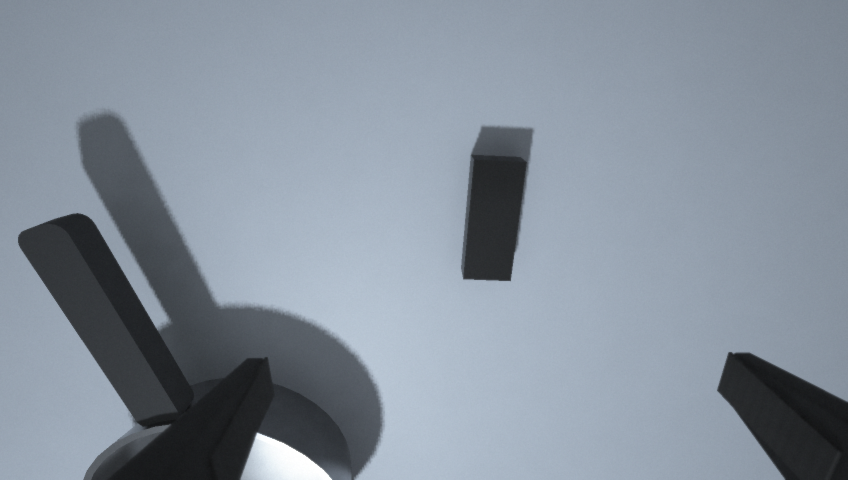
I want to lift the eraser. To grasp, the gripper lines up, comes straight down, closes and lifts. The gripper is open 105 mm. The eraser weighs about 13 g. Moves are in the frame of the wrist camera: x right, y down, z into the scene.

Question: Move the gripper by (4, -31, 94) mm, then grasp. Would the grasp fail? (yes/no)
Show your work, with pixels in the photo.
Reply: Open fingertips: (354, 242) and (583, 239)
Their height above the table: 15 mm
Way in: clear.
Between the pads: nothing. They close 3 mm short of it.
Answer: yes

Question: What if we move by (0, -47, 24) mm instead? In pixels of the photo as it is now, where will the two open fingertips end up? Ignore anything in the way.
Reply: (301, 189) and (662, 184)
